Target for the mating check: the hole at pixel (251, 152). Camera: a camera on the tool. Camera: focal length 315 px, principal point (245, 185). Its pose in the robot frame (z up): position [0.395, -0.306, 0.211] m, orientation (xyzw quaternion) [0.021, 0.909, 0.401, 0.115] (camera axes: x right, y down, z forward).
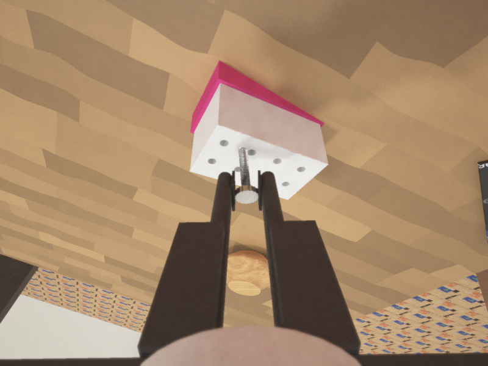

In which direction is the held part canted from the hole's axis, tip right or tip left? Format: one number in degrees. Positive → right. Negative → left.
-3
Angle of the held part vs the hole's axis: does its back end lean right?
yes
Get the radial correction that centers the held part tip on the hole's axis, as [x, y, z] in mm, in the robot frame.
[-5.1, 5.6, -1.7]
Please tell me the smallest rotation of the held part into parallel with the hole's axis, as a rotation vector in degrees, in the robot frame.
[0, 3, 0]
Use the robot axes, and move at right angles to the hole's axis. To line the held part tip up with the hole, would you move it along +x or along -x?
-x
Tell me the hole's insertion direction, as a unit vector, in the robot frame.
[0.18, -0.13, -0.97]
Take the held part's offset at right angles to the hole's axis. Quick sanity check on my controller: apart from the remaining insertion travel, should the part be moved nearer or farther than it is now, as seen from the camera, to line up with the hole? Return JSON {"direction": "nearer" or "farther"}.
{"direction": "farther"}
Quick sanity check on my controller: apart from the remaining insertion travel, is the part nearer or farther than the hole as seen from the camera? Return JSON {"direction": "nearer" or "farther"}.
{"direction": "nearer"}
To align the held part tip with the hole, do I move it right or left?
right
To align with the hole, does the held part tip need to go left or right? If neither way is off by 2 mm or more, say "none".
right
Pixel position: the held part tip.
(242, 149)
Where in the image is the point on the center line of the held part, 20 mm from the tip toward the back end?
(244, 173)
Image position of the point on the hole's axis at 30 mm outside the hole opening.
(252, 188)
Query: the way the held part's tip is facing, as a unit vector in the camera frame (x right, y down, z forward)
[-0.07, -0.81, 0.58]
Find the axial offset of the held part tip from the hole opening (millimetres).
1.6
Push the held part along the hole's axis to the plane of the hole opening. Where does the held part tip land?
(242, 147)
